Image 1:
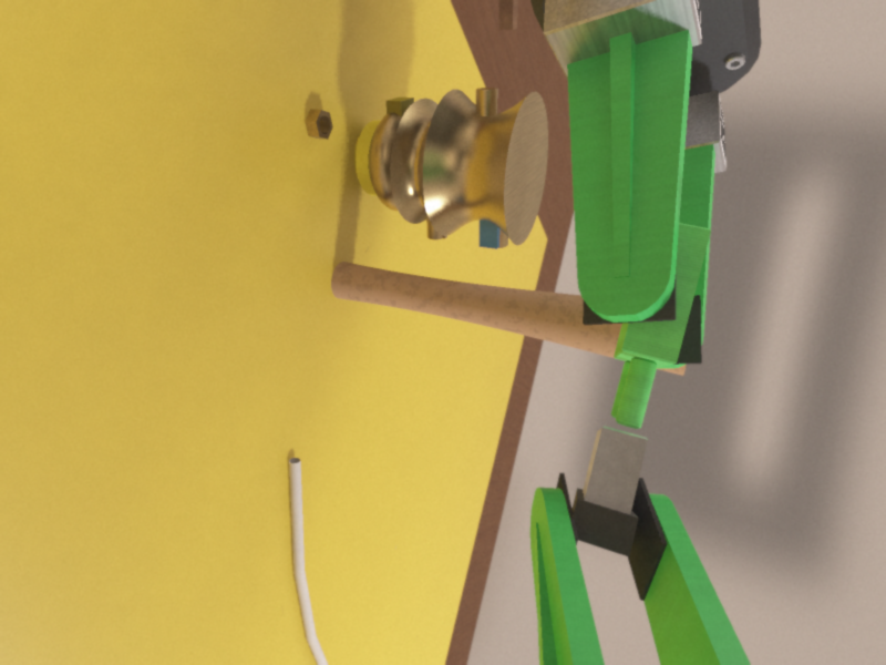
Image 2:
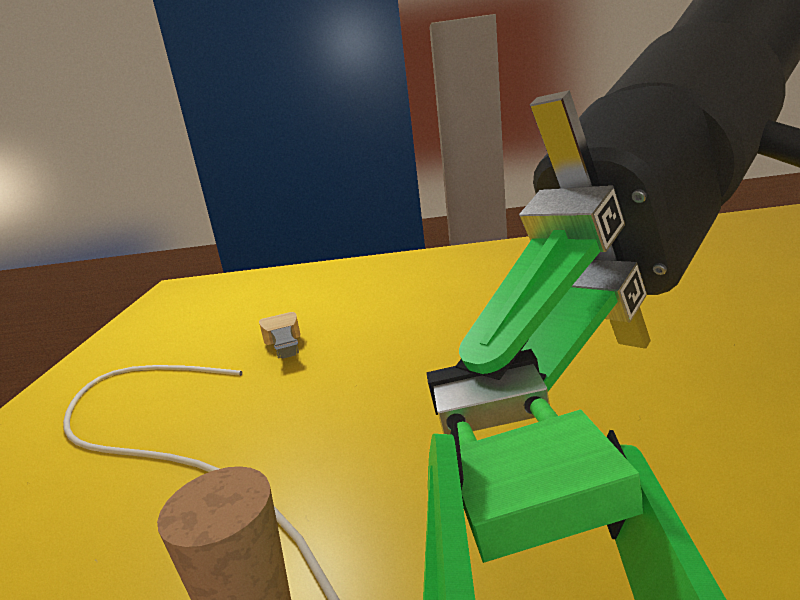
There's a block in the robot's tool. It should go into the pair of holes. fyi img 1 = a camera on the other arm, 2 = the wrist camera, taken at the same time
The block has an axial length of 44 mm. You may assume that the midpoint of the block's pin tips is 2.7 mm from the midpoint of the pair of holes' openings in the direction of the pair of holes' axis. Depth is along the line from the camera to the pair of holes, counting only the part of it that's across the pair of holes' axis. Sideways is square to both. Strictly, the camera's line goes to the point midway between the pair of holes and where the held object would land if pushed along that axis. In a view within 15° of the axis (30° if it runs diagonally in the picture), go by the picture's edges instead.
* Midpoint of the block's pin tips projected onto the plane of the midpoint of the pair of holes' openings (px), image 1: (621, 433)
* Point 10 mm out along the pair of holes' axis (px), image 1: (629, 392)
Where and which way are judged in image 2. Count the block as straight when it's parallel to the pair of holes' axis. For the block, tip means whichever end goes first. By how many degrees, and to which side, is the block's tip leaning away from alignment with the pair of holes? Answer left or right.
6 degrees, left
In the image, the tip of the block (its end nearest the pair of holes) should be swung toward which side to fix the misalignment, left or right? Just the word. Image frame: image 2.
right
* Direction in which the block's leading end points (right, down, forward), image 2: [-0.12, -0.30, 0.95]
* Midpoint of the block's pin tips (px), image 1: (623, 422)
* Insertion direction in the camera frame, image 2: [-0.02, -0.33, 0.94]
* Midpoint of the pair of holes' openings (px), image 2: (494, 413)
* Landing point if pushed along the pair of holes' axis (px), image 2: (498, 412)
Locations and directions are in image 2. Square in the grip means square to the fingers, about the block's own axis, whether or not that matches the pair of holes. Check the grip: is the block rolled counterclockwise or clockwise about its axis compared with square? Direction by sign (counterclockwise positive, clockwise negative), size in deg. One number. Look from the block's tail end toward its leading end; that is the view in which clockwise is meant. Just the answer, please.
19
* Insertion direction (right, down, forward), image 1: [-0.27, 0.95, -0.13]
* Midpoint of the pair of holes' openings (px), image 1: (619, 433)
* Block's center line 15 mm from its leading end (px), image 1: (640, 361)
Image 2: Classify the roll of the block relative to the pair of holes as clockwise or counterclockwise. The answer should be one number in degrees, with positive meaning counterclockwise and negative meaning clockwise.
1
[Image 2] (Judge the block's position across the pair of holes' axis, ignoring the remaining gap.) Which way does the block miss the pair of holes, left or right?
right
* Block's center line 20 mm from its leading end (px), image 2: (523, 456)
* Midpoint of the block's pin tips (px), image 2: (499, 417)
